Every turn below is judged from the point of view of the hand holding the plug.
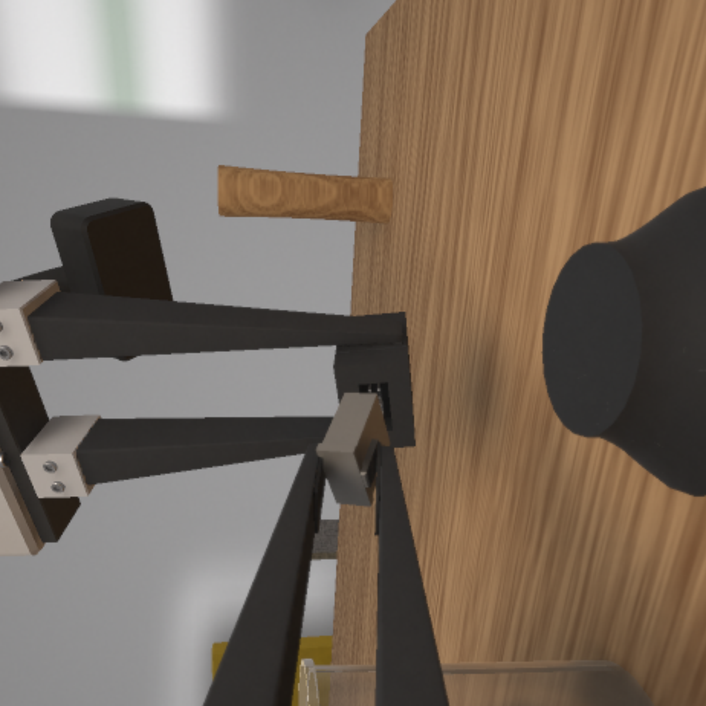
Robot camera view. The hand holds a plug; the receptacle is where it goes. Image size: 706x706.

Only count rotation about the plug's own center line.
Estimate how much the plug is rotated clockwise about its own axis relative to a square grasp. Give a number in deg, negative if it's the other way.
-14
